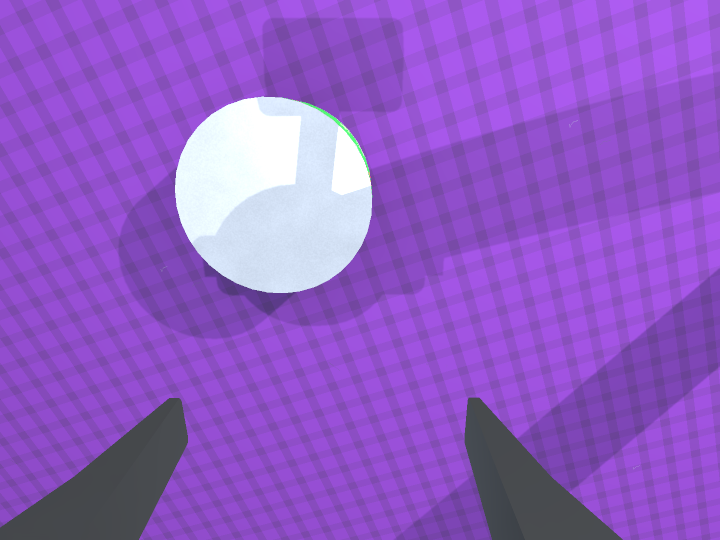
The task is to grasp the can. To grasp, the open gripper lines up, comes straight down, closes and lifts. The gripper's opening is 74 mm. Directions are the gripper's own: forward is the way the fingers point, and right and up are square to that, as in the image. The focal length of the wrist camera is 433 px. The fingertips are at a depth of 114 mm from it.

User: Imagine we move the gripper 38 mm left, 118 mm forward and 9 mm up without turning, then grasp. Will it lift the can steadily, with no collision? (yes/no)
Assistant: no

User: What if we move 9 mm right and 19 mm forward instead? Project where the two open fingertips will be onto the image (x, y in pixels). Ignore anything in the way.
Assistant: (237, 377) and (480, 376)

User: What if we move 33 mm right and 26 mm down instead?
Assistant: (314, 494) and (577, 494)

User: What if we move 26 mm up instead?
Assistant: (168, 331) and (472, 329)

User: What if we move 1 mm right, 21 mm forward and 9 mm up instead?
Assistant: (210, 347) and (454, 346)

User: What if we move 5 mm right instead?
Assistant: (203, 419) and (485, 418)

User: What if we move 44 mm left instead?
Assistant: (21, 419) and (299, 419)

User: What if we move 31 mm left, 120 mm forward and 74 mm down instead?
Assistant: (232, 387) and (359, 386)

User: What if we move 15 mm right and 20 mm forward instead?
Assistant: (258, 375) and (500, 375)
